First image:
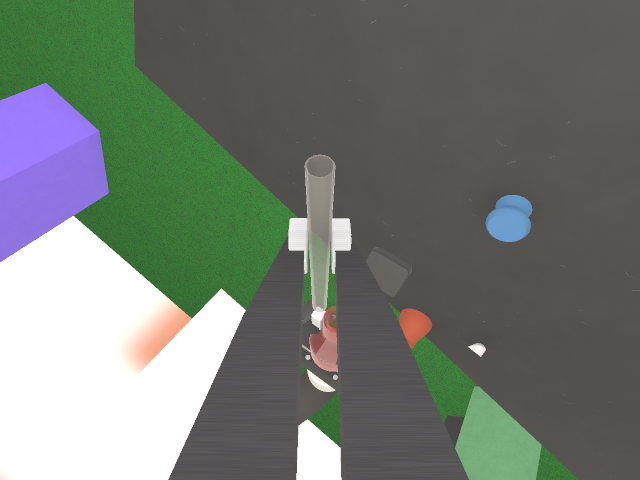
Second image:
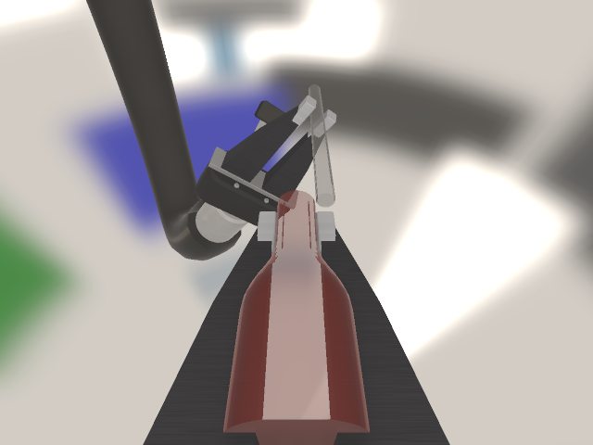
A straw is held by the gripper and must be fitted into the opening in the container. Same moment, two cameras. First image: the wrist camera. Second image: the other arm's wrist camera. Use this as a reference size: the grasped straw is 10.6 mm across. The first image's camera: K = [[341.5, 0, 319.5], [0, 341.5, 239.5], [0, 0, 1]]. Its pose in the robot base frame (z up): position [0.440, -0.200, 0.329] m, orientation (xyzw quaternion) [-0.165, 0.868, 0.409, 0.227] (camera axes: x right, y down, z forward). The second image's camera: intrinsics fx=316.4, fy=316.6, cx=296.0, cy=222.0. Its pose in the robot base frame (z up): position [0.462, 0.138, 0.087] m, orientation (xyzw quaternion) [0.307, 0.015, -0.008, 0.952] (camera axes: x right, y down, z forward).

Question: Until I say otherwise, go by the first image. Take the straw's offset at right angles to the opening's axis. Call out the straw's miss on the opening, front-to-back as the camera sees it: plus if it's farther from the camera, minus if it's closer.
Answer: +8 mm
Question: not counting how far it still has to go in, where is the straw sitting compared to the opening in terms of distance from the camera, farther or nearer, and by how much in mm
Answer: farther, 8 mm
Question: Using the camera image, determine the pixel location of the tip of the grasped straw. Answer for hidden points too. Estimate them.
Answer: (319, 305)
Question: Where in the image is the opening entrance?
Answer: (336, 319)
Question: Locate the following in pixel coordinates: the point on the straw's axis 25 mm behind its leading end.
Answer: (319, 293)
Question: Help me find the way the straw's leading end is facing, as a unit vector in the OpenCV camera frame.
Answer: [0.00, 0.48, 0.88]
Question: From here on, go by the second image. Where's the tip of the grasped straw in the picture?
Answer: (325, 199)
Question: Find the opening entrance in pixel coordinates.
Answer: (296, 205)
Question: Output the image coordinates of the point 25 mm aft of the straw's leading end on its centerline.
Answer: (323, 173)
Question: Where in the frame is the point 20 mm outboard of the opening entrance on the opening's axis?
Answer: (296, 182)
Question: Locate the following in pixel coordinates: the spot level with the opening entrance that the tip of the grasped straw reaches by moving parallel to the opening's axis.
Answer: (326, 204)
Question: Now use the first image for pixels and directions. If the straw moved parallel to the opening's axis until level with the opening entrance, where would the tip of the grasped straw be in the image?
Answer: (319, 306)
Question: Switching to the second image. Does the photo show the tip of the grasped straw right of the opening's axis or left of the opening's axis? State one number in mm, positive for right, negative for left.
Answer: 16
